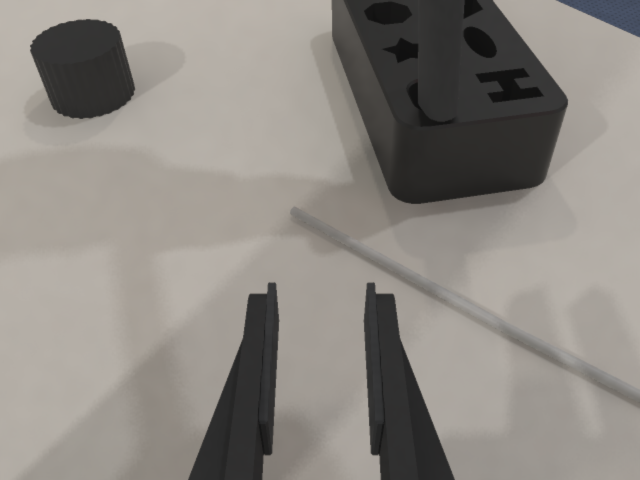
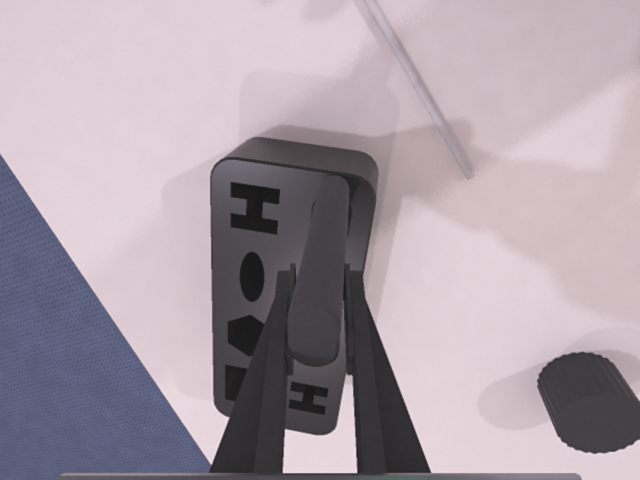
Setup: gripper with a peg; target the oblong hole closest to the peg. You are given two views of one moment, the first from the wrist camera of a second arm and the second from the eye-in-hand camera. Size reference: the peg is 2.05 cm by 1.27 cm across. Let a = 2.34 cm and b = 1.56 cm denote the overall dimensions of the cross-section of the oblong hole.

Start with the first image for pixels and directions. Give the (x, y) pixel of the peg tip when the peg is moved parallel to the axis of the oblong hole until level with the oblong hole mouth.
[437, 110]

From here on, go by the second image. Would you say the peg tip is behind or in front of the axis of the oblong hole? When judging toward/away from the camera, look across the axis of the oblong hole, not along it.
in front

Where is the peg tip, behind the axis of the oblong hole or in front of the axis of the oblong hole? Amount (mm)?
in front, 10.9 mm

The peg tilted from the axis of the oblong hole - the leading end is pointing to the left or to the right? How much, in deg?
left, 4.2 degrees

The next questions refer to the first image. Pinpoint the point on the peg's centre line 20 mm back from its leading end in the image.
[439, 63]

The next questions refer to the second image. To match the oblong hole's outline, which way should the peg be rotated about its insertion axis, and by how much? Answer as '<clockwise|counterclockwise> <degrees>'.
clockwise 5.6

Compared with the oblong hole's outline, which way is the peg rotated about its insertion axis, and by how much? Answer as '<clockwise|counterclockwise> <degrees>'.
counterclockwise 5.6

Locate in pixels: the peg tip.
[333, 197]

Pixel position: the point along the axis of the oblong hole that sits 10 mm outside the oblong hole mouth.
[327, 230]

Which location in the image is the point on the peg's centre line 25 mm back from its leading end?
[330, 224]

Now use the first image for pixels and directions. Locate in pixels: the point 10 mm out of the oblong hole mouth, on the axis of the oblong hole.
[432, 73]

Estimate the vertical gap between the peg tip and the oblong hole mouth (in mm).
0.7 mm

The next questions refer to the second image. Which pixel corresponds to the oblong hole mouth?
[330, 220]

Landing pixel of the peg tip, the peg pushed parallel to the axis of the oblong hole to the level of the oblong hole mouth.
[334, 197]

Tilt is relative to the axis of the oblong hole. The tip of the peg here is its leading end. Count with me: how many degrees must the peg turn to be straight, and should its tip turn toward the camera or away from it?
1.8 degrees, away from the camera.

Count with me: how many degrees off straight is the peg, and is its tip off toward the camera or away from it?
1.8 degrees, toward the camera.

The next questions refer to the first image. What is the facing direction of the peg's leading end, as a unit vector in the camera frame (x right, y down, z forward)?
[0.10, 0.70, 0.71]

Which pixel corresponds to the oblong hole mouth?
[430, 94]

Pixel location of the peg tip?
[437, 108]
